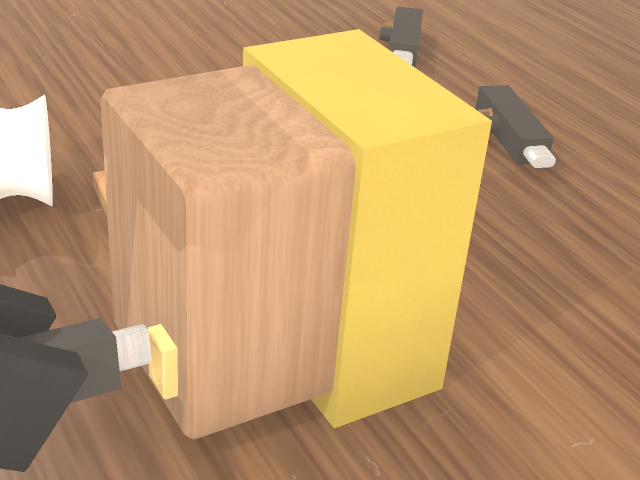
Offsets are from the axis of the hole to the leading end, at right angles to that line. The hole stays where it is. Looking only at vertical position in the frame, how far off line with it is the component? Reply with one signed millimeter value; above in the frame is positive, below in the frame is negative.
+4.7 mm

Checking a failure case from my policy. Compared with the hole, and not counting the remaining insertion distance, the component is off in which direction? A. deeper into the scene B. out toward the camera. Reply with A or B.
B

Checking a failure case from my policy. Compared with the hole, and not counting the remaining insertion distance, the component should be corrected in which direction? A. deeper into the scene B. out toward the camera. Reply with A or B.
A

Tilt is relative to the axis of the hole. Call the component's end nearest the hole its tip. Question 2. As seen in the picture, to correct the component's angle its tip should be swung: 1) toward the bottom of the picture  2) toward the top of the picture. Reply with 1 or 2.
2
